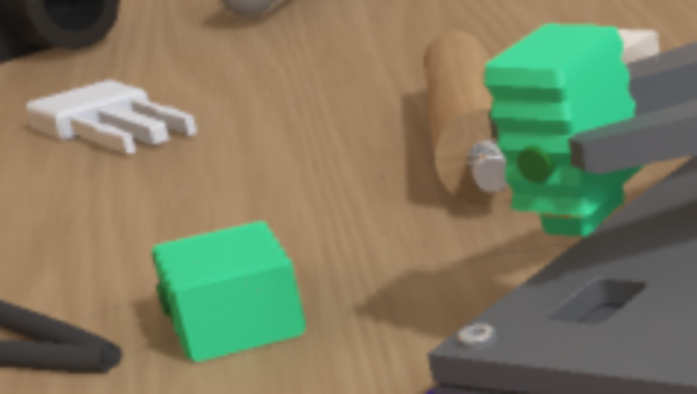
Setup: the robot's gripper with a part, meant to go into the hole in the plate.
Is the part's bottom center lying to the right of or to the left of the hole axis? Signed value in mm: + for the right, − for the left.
-0.1

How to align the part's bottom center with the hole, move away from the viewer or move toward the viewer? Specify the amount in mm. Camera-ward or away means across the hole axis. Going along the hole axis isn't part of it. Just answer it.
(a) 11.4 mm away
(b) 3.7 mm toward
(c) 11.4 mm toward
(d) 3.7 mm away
c

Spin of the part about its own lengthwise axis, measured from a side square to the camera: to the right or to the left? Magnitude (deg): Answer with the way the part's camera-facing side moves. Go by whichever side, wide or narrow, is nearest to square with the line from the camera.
left, 34 degrees

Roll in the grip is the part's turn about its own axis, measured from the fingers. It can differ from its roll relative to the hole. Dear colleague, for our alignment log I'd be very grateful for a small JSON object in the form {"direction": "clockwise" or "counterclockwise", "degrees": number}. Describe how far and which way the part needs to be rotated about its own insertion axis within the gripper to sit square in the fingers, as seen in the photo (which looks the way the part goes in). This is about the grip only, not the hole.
{"direction": "clockwise", "degrees": 27}

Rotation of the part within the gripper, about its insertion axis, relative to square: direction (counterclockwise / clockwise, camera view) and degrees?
counterclockwise, 27°

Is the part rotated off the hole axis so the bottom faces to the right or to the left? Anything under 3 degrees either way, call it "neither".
neither

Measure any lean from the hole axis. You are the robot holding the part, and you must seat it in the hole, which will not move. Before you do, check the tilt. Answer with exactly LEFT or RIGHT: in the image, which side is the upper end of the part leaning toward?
LEFT

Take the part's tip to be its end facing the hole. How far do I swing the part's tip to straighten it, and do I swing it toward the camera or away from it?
3°, toward the camera

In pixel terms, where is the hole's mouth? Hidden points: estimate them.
(598, 299)

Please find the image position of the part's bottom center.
(585, 217)

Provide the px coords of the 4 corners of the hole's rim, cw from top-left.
(544, 318), (596, 276), (650, 281), (600, 324)

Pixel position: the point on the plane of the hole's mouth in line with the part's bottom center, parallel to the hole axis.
(593, 273)

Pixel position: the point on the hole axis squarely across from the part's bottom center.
(589, 242)

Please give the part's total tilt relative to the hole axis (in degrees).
4 degrees

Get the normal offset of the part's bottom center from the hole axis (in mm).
11.4 mm
